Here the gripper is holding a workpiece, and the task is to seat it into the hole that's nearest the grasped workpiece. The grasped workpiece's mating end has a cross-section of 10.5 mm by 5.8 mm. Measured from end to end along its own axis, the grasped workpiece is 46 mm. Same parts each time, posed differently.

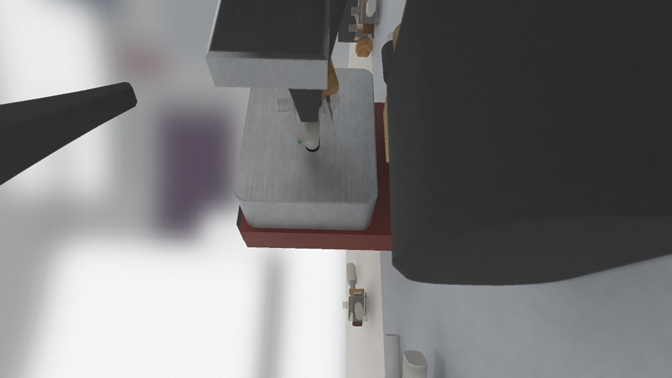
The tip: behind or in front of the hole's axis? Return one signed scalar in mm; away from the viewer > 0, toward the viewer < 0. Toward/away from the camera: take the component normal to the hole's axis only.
-3.0

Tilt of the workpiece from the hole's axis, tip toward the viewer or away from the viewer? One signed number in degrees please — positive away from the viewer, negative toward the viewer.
-3

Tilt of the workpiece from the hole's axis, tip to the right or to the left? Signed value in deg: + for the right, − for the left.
-3

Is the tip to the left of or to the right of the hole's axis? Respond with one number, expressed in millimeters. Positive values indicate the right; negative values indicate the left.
-0.8

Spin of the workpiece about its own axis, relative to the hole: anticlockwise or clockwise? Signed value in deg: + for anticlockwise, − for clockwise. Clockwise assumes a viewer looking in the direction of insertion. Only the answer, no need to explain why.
13

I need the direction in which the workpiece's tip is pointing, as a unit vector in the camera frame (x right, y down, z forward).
[-0.06, 0.52, 0.85]

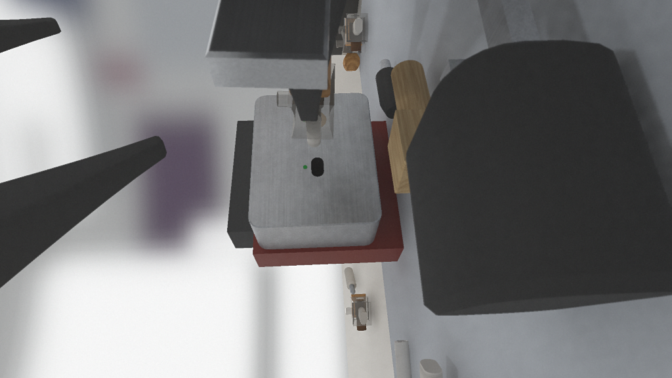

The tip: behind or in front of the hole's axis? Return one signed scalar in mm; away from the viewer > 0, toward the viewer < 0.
1.5

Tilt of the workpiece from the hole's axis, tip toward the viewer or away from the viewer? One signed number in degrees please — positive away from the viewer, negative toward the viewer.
-1

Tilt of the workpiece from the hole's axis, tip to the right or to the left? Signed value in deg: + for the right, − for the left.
0

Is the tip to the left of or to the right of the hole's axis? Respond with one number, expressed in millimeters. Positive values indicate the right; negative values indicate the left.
-0.9

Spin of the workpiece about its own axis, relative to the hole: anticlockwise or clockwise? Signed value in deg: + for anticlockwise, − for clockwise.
-4

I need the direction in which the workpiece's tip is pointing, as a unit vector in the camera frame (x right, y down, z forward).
[-0.01, 0.49, 0.87]

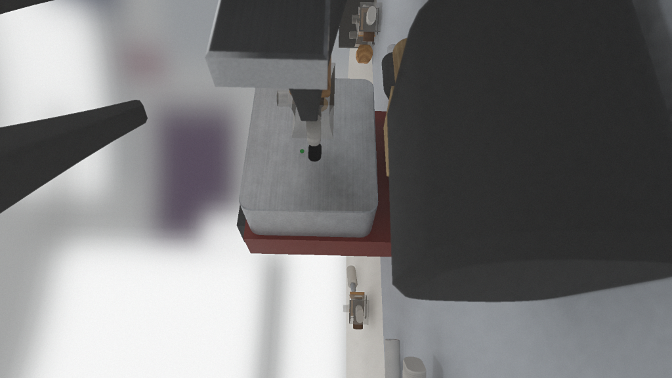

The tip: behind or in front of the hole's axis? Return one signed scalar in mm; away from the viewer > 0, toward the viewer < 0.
0.0

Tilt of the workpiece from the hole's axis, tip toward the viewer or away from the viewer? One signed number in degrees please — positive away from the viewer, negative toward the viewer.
0

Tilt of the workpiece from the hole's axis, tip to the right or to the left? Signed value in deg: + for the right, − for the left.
0

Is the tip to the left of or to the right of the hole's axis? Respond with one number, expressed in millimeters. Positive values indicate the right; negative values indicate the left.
0.0

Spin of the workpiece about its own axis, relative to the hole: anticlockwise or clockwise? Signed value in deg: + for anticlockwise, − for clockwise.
0

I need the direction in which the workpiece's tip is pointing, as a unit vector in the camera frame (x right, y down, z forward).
[-0.01, 0.47, 0.88]

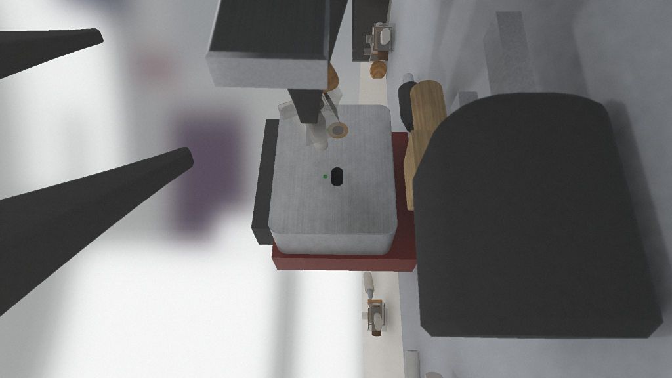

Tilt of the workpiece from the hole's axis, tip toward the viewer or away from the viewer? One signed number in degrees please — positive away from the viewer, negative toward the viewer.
-5

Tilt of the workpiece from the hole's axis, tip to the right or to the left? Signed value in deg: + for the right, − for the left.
2

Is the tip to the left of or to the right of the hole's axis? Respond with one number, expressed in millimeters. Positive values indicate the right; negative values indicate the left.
-7.2

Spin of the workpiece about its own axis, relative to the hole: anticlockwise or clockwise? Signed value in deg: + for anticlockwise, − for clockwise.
24

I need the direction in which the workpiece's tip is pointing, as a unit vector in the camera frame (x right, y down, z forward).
[0.07, 0.55, 0.83]
